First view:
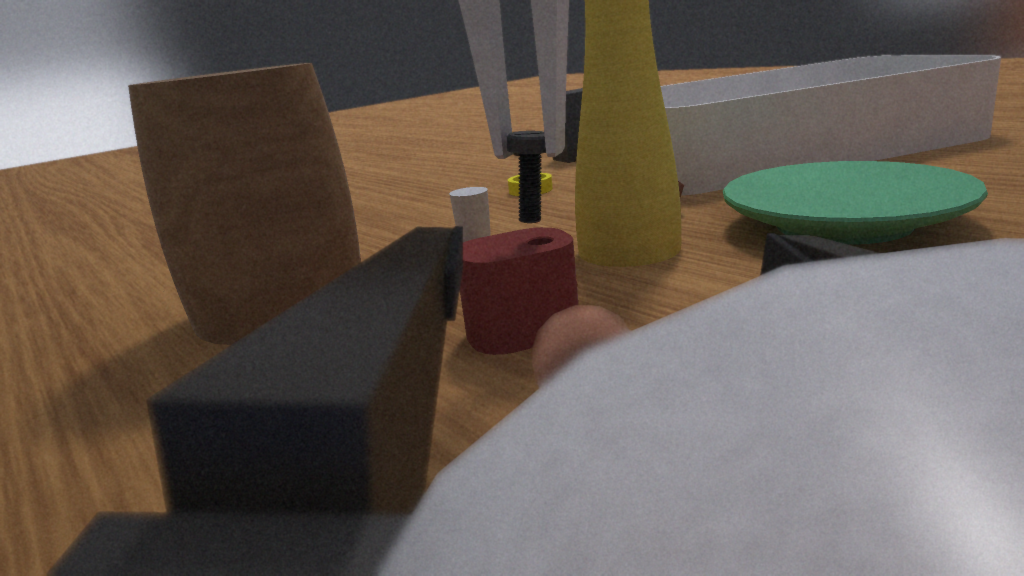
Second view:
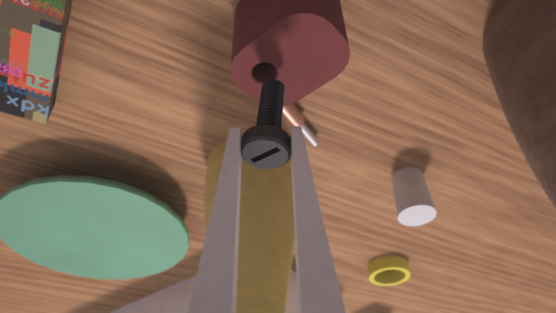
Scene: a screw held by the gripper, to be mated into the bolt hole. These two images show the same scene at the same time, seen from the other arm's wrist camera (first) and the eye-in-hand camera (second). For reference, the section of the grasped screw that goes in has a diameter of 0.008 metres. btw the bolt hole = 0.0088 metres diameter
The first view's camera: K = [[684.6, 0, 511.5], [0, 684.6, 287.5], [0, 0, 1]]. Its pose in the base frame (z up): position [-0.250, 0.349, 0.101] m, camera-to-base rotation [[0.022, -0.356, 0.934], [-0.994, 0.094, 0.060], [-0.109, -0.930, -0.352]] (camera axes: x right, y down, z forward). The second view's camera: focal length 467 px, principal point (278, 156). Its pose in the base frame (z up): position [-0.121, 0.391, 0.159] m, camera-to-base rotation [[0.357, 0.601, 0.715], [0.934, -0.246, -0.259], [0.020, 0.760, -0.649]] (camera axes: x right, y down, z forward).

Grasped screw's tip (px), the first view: (529, 220)
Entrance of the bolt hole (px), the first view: (539, 240)
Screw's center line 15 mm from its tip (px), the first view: (529, 176)
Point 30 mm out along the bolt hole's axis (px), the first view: (531, 153)
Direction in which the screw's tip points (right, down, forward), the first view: [0.01, 0.93, 0.36]
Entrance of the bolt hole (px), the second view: (264, 73)
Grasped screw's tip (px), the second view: (273, 87)
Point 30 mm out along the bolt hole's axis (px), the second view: (264, 137)
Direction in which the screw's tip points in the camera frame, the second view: [0.08, -0.78, 0.62]
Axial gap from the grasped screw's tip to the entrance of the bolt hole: 7.2 mm
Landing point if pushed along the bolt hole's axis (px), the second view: (273, 73)
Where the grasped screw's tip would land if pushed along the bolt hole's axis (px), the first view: (531, 240)

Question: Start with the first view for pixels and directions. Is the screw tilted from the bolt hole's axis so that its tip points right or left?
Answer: Left

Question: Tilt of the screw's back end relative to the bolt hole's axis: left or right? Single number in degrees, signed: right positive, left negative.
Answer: 6

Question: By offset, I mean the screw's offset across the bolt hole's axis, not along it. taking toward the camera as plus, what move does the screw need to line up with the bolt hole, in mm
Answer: +1.1 mm

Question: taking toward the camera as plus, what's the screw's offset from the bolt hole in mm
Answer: -1.1 mm

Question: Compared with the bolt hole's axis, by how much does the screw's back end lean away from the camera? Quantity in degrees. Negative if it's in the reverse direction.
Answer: -1
